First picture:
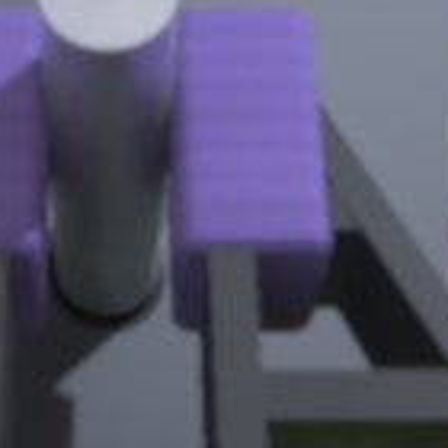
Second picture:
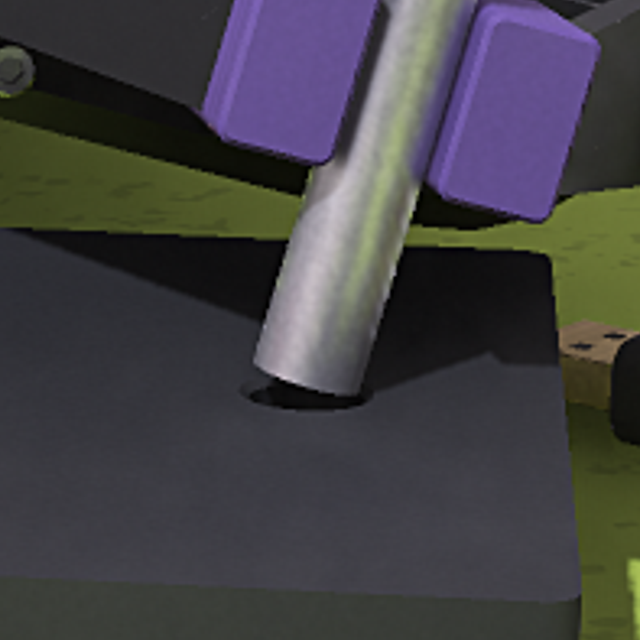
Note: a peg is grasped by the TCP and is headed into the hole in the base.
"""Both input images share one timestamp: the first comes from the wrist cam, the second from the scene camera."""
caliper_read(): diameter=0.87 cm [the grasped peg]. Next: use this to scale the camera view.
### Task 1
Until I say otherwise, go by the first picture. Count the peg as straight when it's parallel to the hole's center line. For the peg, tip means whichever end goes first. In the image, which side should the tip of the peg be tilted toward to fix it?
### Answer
Left
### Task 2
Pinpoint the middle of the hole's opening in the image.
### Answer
(102, 268)
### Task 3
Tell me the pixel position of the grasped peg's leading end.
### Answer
(108, 261)
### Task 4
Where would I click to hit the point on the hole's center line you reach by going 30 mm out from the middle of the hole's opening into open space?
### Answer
(216, 99)
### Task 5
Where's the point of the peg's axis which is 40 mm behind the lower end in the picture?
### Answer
(108, 17)
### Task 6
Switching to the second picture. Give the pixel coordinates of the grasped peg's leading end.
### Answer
(305, 376)
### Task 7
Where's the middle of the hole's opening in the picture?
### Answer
(306, 392)
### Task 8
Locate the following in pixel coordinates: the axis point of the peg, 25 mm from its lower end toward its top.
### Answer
(397, 74)
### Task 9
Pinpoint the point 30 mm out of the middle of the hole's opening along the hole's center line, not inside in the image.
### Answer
(320, 18)
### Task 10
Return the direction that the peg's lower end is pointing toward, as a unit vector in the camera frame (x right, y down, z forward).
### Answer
[-0.28, 0.96, 0.06]
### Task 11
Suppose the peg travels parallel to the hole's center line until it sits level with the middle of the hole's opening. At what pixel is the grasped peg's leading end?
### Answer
(305, 392)
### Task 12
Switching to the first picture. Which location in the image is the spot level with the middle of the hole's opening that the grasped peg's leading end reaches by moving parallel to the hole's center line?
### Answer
(104, 267)
